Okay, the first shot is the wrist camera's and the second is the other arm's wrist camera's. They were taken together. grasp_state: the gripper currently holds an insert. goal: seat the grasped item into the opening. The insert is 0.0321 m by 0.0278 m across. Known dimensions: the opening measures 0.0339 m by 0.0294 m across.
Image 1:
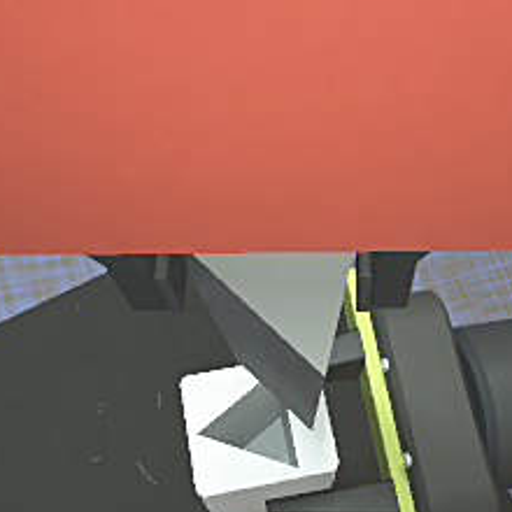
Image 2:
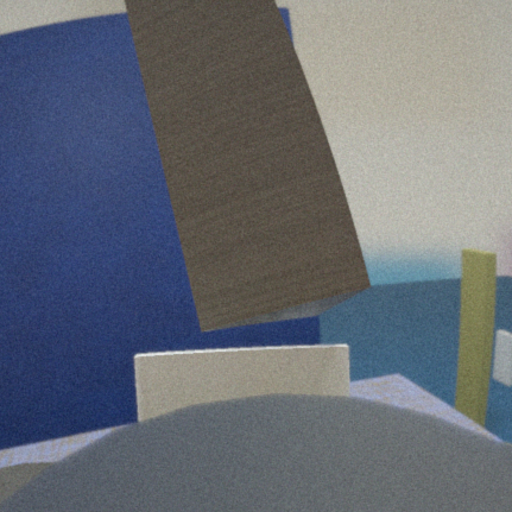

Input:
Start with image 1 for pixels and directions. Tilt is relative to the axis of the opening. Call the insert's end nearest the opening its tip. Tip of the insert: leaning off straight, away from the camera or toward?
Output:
Away

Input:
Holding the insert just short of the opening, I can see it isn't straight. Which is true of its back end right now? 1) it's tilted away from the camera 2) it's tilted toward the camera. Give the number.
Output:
2

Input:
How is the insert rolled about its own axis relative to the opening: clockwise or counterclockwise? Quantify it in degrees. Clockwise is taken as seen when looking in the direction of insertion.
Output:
clockwise, 25°

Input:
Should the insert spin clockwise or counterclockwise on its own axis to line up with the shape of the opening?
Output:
counterclockwise

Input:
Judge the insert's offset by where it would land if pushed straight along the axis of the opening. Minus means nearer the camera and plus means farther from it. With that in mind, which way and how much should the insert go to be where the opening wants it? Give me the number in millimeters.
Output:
-12.7 mm

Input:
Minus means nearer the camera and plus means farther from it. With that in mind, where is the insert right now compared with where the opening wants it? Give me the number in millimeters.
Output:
+12.7 mm

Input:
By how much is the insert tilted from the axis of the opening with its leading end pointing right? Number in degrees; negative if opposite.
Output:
2

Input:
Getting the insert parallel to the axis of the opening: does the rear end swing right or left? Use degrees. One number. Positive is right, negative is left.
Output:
2

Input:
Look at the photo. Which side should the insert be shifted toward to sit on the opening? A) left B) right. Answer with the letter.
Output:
A
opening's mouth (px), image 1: [258, 422]
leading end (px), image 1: [294, 374]
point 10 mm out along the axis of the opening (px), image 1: [257, 413]
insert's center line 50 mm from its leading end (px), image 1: [293, 348]
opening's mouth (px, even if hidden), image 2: [237, 350]
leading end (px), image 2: [295, 311]
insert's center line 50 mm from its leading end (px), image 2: [235, 93]
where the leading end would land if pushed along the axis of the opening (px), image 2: [297, 346]
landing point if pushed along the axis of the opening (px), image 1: [294, 381]

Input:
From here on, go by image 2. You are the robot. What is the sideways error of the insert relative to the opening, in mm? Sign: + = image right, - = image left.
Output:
+12.3 mm

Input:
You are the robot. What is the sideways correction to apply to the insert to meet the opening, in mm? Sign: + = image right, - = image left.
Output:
-12.3 mm
